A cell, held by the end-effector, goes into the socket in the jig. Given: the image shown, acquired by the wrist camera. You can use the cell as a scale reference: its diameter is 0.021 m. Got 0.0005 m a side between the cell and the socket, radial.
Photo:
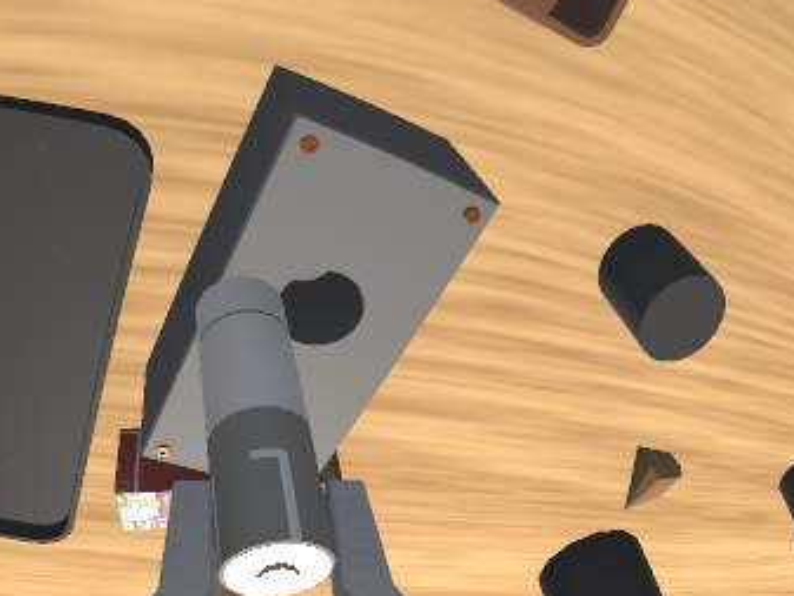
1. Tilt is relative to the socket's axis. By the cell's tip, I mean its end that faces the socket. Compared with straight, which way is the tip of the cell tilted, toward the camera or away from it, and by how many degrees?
Toward the camera, 7°

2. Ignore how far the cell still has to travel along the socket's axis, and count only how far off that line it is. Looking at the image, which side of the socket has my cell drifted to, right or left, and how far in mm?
Left, 19.1 mm

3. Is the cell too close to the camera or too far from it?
Too close

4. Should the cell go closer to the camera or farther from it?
Farther

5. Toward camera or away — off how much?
4.6 mm toward the camera.
